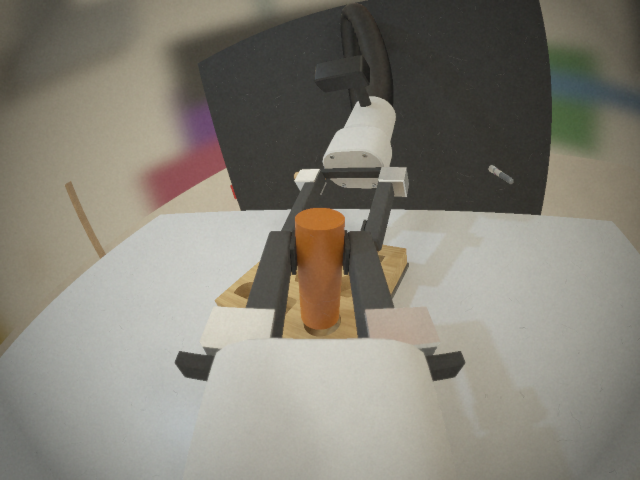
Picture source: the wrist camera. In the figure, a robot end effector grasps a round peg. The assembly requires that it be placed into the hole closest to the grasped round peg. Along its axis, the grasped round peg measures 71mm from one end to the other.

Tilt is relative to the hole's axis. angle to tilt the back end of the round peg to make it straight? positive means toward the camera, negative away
-3°

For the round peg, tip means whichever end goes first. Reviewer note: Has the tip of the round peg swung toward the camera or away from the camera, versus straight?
The tip has swung 3° away from the camera.

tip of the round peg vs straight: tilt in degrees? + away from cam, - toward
+3°

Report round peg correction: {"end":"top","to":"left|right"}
{"end":"top","to":"left"}
